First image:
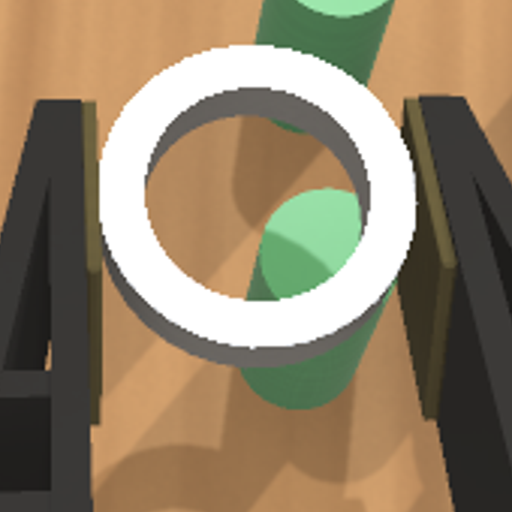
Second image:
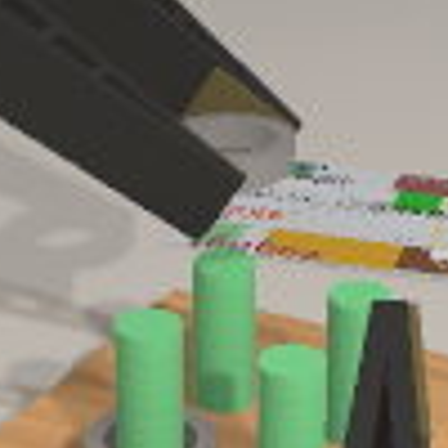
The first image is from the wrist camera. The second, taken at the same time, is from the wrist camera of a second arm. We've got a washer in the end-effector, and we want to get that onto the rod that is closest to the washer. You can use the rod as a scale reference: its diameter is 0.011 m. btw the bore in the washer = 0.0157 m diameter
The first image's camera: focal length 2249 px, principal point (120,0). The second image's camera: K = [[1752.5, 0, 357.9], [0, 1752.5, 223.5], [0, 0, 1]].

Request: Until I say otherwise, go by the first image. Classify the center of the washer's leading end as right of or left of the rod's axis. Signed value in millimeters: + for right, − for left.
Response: -6.4
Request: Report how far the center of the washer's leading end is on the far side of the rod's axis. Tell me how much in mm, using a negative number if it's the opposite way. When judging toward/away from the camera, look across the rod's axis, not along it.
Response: -4.2
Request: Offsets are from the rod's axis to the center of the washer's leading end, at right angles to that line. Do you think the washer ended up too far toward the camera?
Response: Yes
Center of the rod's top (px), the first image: (330,255)
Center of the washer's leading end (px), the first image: (251,218)
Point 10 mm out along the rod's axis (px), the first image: (344,214)
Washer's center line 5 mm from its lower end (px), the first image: (256,195)
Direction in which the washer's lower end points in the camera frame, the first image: [-0.02, 0.41, 0.91]
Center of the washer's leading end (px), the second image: (231,166)
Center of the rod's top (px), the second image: (224,262)
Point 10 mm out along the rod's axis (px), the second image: (224,209)
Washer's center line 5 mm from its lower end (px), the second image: (231,139)
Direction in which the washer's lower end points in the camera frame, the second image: [-0.04, 0.91, 0.42]
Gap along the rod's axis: 14.9 mm
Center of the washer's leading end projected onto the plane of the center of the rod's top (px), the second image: (230,243)
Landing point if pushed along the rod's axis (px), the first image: (236,280)
